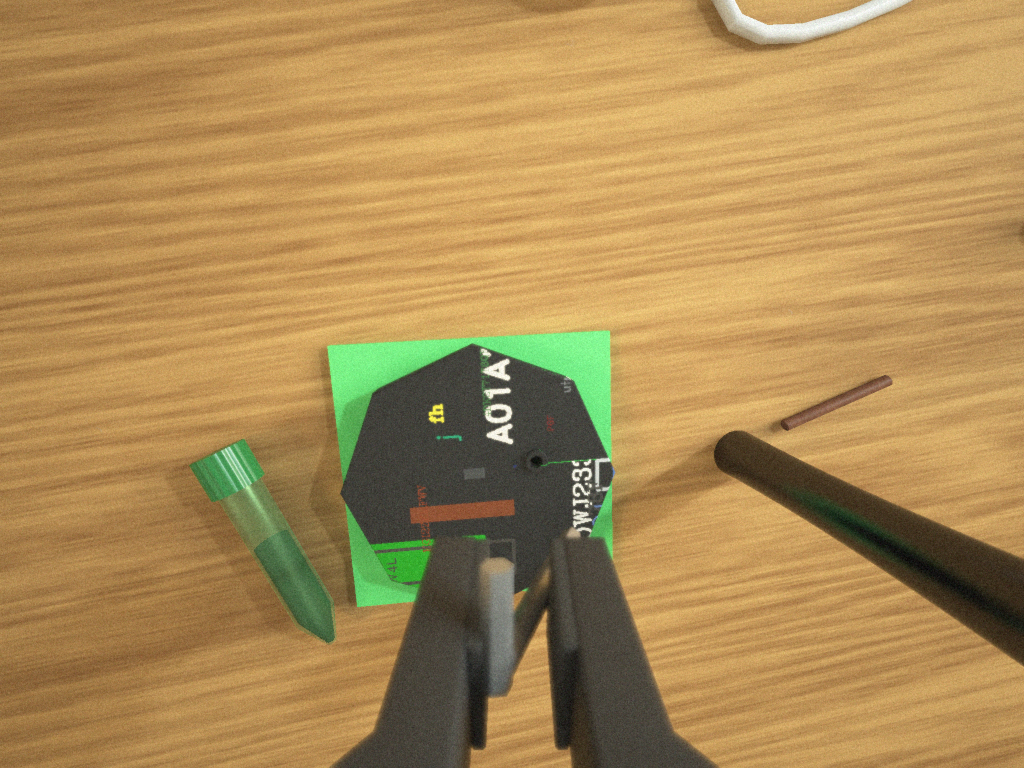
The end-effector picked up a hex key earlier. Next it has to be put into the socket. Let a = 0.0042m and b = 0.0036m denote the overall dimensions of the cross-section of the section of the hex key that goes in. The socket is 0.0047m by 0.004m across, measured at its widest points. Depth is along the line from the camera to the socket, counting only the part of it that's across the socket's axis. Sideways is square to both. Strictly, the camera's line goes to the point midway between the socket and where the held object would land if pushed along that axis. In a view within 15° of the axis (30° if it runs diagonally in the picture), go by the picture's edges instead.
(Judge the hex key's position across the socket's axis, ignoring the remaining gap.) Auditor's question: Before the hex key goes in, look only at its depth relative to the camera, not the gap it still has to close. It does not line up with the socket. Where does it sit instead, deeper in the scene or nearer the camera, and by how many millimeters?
Nearer the camera, 3 mm
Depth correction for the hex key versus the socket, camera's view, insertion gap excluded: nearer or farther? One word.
farther
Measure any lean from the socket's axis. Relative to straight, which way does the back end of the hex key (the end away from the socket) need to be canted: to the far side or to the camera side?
Far side
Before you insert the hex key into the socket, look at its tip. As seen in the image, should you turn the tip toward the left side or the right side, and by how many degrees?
The left side, 22.7 degrees
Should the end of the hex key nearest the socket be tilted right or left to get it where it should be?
left
